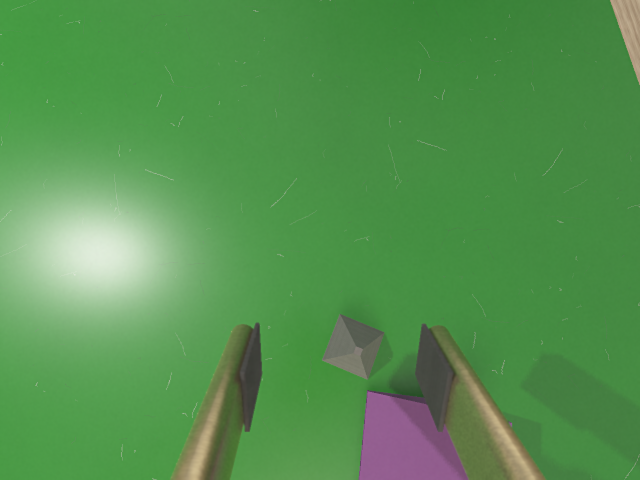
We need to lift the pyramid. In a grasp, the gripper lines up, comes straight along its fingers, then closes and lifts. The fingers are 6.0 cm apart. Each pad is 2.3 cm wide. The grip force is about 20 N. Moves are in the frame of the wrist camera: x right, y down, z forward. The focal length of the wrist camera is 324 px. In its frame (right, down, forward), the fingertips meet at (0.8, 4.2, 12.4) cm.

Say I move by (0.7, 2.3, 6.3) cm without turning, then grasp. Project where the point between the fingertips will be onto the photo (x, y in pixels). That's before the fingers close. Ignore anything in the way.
(345, 352)

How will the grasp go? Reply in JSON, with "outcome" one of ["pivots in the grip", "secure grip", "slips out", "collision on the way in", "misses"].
{"outcome": "slips out"}

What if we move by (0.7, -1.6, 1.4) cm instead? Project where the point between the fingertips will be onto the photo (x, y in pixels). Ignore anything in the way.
(353, 300)

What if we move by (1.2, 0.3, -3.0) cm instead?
(388, 395)

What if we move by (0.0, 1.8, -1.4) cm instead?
(342, 416)

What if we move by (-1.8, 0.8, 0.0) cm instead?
(292, 369)
